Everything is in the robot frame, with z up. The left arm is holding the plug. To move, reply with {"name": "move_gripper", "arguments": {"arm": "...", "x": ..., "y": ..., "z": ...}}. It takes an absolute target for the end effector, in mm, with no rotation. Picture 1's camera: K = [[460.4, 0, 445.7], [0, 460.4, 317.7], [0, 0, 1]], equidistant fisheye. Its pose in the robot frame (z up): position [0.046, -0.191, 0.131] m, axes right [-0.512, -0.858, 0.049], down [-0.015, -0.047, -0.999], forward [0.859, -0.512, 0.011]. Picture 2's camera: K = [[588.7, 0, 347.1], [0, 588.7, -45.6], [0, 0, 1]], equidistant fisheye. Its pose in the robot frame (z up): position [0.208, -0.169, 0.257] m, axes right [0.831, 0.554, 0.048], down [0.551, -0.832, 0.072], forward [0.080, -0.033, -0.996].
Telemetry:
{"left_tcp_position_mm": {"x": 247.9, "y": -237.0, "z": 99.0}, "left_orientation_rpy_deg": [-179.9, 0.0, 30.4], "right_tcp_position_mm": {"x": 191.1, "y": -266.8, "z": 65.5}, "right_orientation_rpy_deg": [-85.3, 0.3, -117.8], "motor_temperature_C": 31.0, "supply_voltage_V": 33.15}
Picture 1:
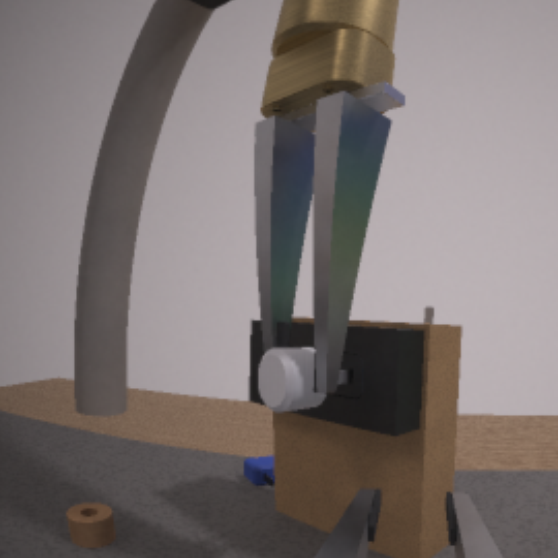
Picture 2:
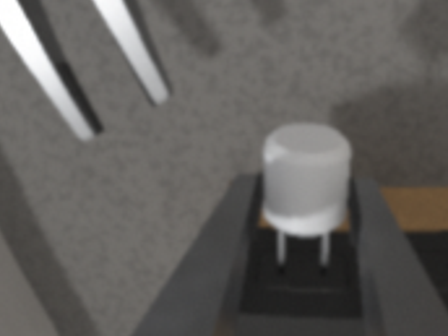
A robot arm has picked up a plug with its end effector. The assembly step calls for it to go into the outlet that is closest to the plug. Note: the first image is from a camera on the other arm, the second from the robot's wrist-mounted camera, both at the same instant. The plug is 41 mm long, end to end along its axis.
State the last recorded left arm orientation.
[-179.9, 0.0, 30.4]
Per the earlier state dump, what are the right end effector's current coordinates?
{"x": 191.1, "y": -266.8, "z": 65.5}
